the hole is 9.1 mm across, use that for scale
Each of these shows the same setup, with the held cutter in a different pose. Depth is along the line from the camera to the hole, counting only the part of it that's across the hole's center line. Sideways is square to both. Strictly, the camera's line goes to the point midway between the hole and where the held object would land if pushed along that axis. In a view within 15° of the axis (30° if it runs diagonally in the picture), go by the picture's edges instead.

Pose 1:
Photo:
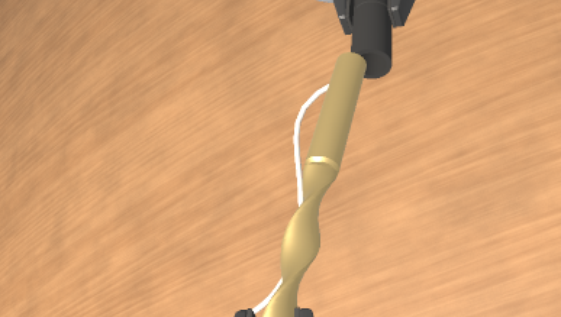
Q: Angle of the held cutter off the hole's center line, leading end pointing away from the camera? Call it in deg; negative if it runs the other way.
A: 1
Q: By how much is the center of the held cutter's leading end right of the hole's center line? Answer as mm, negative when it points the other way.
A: -5.4
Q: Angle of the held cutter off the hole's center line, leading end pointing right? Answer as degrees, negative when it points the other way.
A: 8
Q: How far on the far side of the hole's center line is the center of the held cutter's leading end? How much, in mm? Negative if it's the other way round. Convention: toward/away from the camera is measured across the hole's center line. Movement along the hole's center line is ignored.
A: -2.6
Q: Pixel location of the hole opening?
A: (370, 64)

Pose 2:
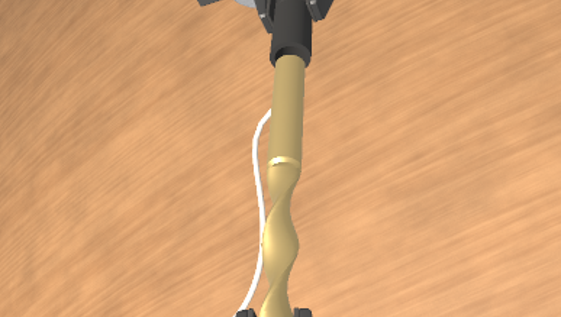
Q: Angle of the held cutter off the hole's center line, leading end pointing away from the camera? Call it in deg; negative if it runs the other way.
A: 0
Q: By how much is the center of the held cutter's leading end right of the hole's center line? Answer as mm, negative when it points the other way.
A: 0.1
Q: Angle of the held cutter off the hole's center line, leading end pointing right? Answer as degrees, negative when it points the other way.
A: 0
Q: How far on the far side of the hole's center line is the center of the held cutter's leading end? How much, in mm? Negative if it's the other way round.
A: 0.0
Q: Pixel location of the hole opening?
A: (290, 57)

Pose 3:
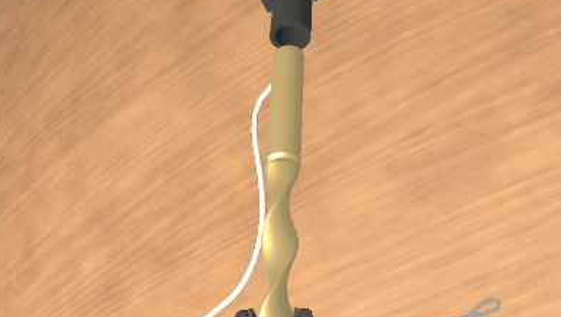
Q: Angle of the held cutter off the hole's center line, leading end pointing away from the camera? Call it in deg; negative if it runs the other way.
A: 0
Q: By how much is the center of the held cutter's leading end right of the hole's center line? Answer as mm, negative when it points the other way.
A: 0.0
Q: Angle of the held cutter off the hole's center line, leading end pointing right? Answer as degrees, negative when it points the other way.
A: 0
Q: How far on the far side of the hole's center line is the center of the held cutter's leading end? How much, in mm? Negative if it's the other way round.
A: 0.0
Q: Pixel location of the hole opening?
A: (290, 36)

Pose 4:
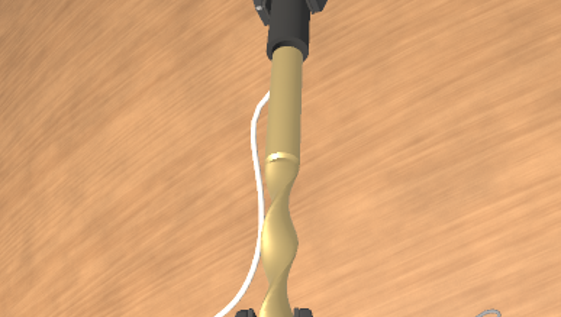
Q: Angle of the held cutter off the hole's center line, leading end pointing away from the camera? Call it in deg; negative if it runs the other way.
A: 0
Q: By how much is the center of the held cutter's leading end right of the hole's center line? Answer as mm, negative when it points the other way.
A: 0.1
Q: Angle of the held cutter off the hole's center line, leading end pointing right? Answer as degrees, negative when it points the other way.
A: 0
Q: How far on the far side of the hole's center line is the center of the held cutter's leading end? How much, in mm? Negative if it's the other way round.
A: 0.0
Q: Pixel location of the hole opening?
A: (287, 52)

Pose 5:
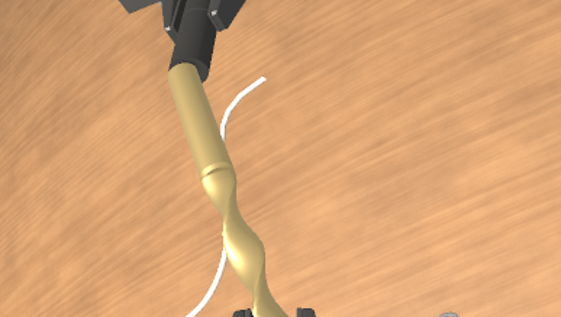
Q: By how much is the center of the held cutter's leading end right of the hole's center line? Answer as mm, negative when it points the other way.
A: -2.0
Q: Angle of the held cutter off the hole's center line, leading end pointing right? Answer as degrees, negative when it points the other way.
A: -20
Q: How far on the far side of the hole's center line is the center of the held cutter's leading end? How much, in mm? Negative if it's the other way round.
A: -4.6
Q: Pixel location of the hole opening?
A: (188, 72)

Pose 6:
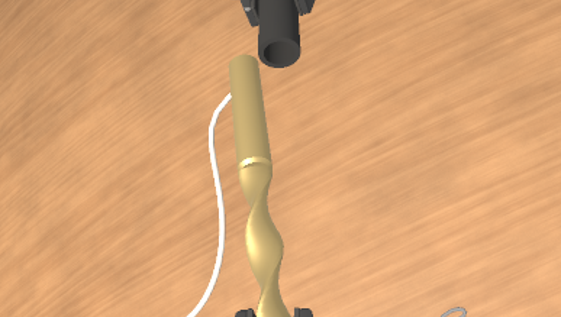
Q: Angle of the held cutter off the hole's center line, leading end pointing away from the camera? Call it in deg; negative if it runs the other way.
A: 1
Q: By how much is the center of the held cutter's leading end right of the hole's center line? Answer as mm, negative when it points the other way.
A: -10.3
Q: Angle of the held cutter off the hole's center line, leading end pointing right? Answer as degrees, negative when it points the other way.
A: -5
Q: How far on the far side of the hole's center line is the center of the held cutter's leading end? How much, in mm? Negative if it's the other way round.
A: 2.7
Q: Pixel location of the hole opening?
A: (279, 53)

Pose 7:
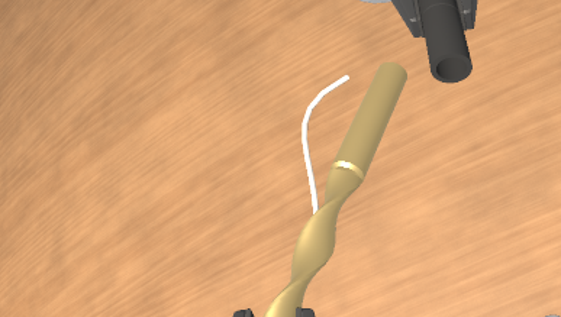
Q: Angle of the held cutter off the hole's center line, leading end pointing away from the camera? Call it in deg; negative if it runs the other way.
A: 7
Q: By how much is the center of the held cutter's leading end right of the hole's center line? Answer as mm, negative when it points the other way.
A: -16.6
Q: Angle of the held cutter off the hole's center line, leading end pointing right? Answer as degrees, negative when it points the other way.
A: 19
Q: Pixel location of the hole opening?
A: (451, 68)

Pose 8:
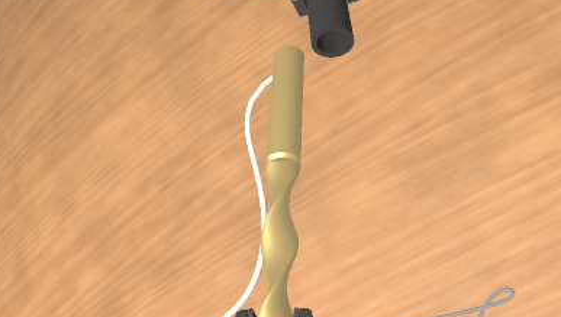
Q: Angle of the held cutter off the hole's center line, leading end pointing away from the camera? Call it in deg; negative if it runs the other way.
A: 1
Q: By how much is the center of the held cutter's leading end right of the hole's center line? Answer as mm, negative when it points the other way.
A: -12.6
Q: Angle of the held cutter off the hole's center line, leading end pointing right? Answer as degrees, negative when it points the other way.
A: 5
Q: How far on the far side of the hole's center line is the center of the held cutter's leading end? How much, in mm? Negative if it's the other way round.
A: 2.2
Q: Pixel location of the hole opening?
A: (332, 42)
